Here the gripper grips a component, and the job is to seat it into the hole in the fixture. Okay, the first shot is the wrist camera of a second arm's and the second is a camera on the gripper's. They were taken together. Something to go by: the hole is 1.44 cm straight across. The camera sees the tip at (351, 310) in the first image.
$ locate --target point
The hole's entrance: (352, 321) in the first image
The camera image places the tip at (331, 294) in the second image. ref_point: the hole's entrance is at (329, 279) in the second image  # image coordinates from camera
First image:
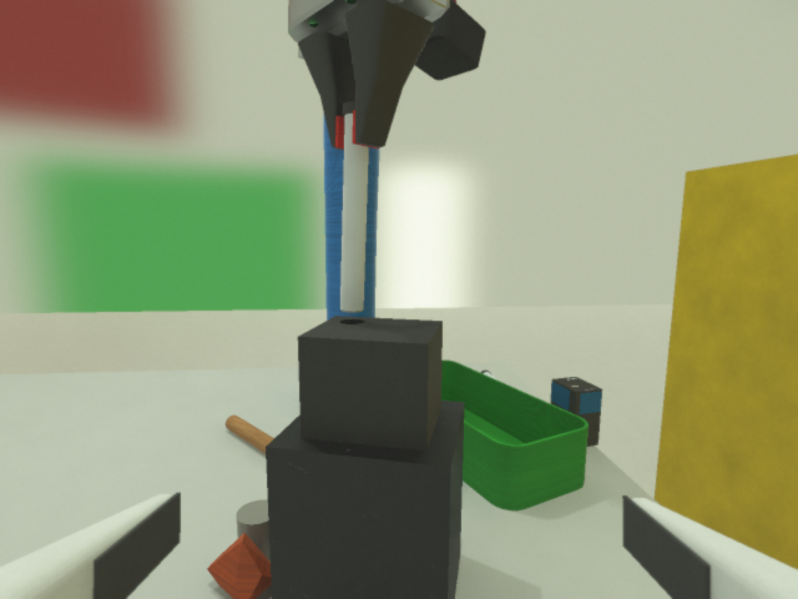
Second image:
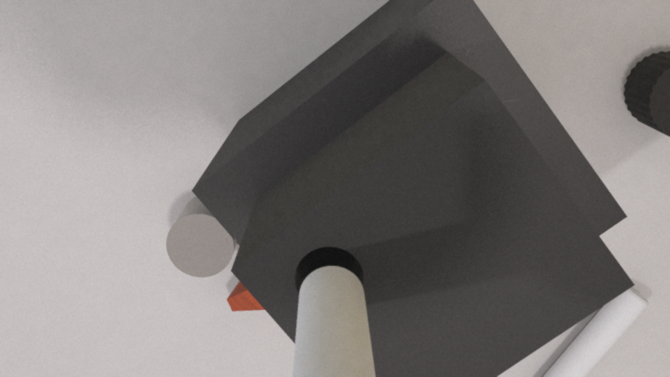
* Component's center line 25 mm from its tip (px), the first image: (353, 265)
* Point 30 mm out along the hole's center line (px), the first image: (351, 268)
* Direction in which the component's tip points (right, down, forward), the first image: [-0.04, 0.99, 0.15]
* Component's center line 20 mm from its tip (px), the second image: (332, 338)
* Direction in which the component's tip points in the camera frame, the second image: [-0.01, -0.24, 0.97]
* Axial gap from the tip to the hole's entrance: 6.4 mm
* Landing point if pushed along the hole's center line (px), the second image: (331, 282)
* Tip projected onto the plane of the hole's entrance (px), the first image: (351, 322)
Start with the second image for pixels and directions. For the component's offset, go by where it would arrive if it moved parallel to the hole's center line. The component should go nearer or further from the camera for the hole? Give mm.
Nearer, 0.7 mm.
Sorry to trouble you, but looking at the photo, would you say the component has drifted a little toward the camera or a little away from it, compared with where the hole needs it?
away
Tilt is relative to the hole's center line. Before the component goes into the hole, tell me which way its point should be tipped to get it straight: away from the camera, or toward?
Toward
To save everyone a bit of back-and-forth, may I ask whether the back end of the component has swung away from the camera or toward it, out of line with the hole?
Toward
